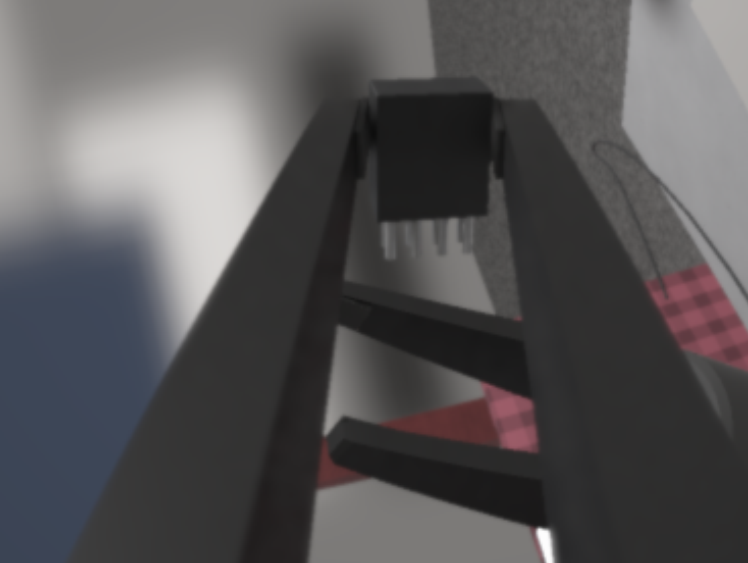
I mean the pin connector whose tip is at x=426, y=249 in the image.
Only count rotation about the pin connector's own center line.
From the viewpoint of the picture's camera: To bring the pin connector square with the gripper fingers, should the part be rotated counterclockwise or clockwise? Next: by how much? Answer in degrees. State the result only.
11° clockwise
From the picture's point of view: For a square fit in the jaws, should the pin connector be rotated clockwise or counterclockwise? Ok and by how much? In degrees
11° clockwise
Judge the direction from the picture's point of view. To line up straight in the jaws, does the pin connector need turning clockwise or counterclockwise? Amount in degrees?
11° clockwise
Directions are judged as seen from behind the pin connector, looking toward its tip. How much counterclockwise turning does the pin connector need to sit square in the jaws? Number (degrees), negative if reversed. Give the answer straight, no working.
-11
